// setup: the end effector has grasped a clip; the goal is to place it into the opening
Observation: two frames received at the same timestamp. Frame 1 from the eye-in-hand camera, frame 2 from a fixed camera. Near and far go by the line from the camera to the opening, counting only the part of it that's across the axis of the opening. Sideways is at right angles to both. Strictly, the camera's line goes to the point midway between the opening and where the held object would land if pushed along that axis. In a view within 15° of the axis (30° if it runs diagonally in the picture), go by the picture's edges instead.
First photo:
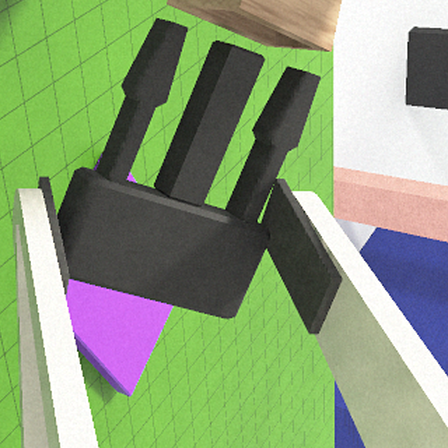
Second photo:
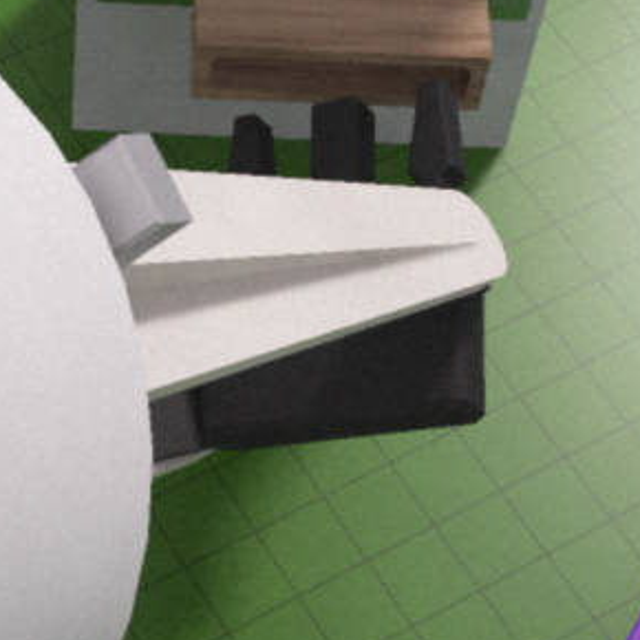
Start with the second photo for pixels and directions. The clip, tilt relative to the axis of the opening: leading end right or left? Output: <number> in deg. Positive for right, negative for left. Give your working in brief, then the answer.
Leading end at (343, 107)
30 mm back along its center line: (340, 308)
If it were straight, that would be at (350, 287)
The difference has a component of 10.6 px left
At about 7.52 px/mm, that's 10.6 / 7.52 = 1.4 mm
Its back end leans asin(1.4 / 30) = 3° that way, so its leading end points right
Answer: +3

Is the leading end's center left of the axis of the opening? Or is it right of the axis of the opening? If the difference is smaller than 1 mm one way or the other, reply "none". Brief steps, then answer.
Leading end at (343, 107), opening at (339, 78)
Gap along the axis ≈ 3.1 mm
Pushed straight in, it lands at (342, 89)
Its miss has a component of 3.2 px right
Scale that way ≈ 7.17 px/mm
Offset = 3.2 / 7.17 = 0.4 mm
Answer: none

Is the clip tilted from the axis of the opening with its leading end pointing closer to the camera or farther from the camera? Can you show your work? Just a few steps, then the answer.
If it were straight, the clip would be seen about 53° from end-on
It's seen about 65° from end-on
Its back end leans 65 - 53 = 12° farther from the camera, so its leading end points closer to the camera
Answer: closer

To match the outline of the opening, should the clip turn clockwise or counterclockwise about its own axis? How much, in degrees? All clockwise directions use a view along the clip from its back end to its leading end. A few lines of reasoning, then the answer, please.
Across its leading end, its midline runs from (242, 125) to (448, 87)
Matched to the opening, that would run from (231, 100) to (455, 113)
So it's rolled about 31° counterclockwise
Answer: clockwise, 31°

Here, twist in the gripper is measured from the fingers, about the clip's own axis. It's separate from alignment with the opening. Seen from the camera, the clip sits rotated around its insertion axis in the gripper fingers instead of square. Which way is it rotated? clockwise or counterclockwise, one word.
clockwise

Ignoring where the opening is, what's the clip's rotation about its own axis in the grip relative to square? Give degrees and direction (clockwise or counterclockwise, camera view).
12° clockwise

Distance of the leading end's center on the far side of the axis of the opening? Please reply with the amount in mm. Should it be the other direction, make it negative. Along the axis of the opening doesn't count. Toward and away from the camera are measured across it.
+2.5

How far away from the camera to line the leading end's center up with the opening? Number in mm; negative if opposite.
-2.5

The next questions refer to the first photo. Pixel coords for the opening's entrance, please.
(255, 29)

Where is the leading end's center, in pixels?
(239, 47)

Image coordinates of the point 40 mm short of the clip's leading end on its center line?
(152, 255)

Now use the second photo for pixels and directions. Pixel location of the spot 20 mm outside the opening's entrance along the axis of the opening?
(343, 195)

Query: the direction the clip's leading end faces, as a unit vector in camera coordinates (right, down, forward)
[0.05, -0.91, 0.41]

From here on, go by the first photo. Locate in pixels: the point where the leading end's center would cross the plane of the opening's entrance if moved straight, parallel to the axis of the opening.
(243, 29)
